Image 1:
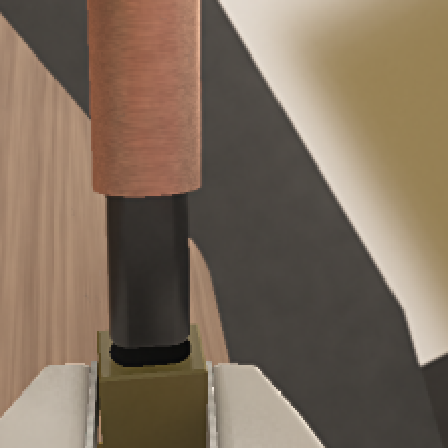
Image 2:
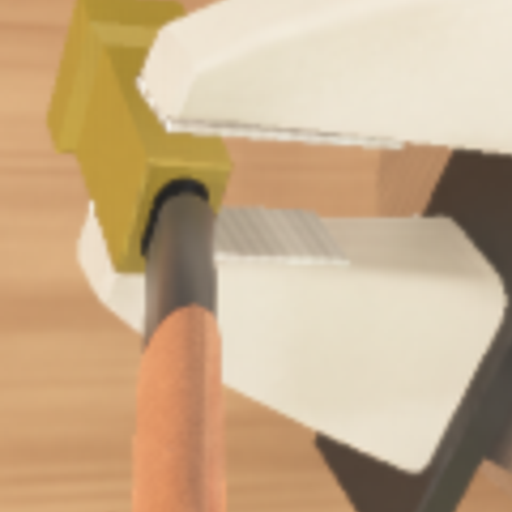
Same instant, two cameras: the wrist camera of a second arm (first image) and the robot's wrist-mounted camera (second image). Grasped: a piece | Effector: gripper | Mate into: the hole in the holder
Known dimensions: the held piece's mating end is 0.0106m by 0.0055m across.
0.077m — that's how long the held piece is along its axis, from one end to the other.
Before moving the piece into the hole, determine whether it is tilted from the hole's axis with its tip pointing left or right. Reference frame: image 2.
right
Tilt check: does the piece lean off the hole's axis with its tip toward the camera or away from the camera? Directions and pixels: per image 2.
away
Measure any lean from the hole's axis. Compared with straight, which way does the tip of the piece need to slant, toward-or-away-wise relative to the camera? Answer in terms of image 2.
Toward the camera
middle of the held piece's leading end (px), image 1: [149, 336]
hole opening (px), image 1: [150, 349]
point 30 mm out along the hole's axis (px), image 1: [146, 155]
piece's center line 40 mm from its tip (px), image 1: [144, 35]
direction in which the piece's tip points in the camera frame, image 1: [0.02, 0.99, 0.16]
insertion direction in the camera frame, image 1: [0.01, 0.92, 0.40]
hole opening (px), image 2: [174, 222]
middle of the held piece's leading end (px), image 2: [180, 237]
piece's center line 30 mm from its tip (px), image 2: [178, 441]
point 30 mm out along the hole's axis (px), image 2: [257, 437]
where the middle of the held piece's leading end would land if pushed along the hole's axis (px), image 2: [174, 222]
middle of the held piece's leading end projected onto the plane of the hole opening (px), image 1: [149, 349]
